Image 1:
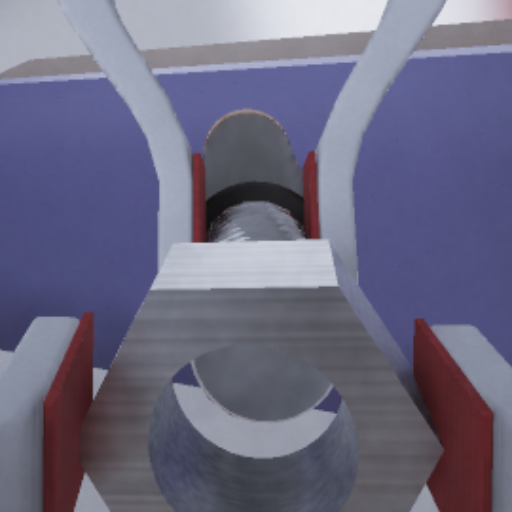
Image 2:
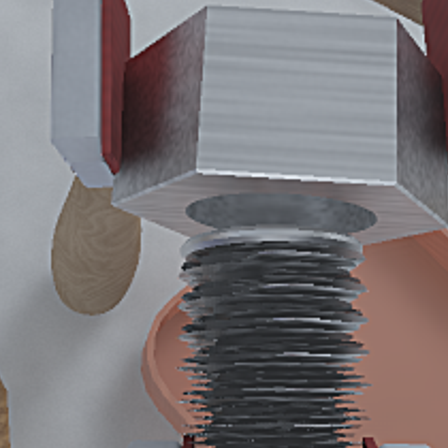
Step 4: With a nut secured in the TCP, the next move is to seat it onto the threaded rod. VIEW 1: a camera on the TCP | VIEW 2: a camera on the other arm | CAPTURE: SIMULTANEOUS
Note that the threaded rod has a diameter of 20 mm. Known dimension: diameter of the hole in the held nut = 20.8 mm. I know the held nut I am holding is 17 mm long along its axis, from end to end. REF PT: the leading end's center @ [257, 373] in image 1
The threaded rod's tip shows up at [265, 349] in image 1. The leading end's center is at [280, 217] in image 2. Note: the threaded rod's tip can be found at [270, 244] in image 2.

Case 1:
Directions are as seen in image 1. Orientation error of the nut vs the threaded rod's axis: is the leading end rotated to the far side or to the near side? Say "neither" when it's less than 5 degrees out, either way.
neither
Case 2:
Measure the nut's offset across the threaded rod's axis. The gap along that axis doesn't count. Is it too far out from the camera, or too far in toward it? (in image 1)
Too far out from the camera, 1.4 mm.
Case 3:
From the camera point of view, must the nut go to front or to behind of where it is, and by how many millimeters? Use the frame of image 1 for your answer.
To front, 1.4 mm
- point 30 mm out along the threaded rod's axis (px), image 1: [279, 494]
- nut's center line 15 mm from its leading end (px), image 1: [252, 437]
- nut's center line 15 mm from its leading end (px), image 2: [285, 88]
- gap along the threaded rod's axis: 3.3 mm
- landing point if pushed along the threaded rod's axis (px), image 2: [280, 246]
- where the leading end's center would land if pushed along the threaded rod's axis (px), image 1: [256, 361]
